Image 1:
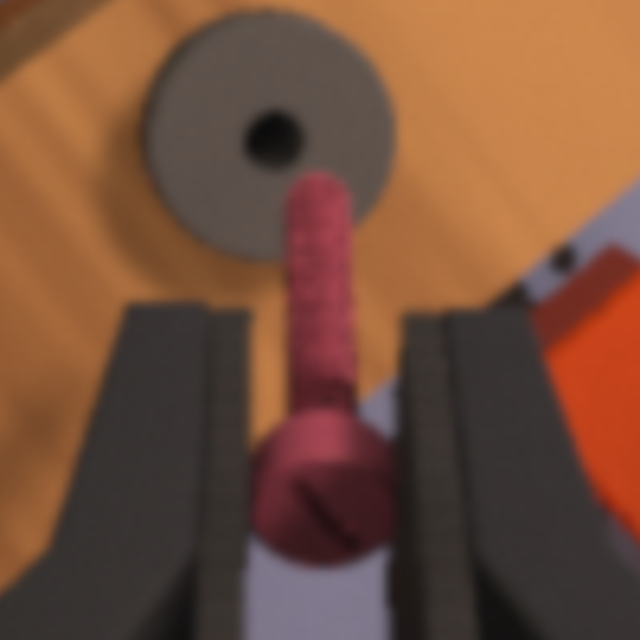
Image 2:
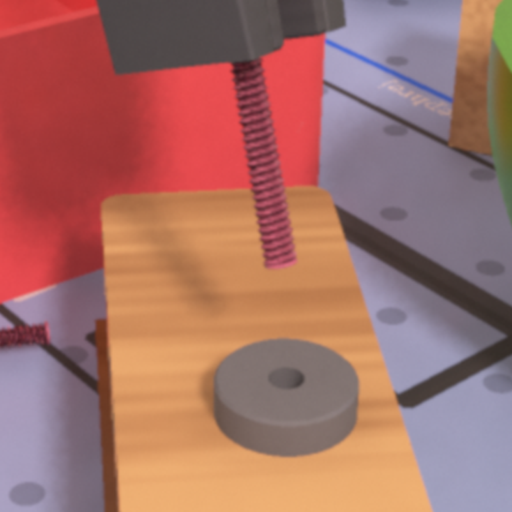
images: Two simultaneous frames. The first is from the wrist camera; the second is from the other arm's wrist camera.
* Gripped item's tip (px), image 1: [317, 199]
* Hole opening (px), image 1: [274, 141]
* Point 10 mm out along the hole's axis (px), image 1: [302, 166]
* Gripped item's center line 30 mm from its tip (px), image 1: [323, 489]
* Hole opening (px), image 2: [286, 378]
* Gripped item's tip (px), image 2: [281, 264]
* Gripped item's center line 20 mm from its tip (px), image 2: [250, 89]
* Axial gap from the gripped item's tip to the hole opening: 15 mm
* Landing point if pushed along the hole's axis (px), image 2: [277, 374]
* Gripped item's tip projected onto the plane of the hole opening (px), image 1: [273, 158]
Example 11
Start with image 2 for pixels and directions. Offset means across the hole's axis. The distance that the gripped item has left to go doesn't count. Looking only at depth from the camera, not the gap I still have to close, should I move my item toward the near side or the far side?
Toward the near side.
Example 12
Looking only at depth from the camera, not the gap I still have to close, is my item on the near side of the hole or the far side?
It's on the far side.
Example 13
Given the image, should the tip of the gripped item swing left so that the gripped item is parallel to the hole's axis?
Yes
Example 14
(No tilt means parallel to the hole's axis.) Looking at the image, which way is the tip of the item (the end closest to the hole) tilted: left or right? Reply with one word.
right
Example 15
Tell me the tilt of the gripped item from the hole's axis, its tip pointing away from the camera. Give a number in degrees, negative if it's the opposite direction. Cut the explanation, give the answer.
-18
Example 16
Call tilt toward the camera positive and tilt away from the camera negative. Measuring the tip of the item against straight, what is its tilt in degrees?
+18°
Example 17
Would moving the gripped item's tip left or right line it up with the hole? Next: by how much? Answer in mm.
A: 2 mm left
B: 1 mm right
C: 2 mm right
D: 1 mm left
B
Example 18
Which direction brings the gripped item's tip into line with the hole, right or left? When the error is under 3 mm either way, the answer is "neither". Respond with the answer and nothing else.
neither
